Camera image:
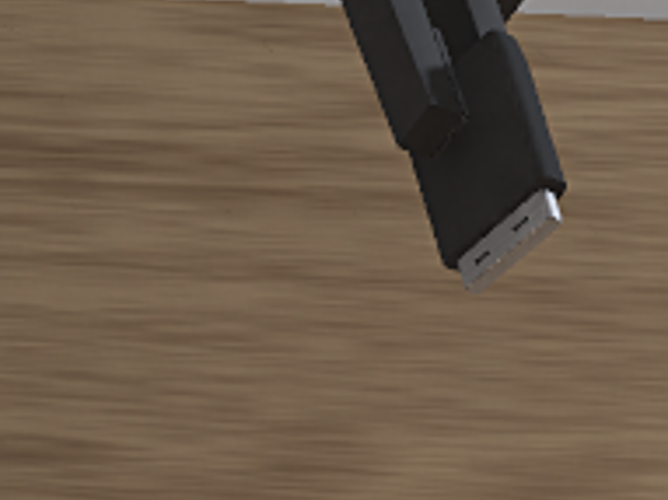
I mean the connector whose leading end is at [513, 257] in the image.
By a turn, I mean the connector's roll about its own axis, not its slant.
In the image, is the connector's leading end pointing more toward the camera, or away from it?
toward
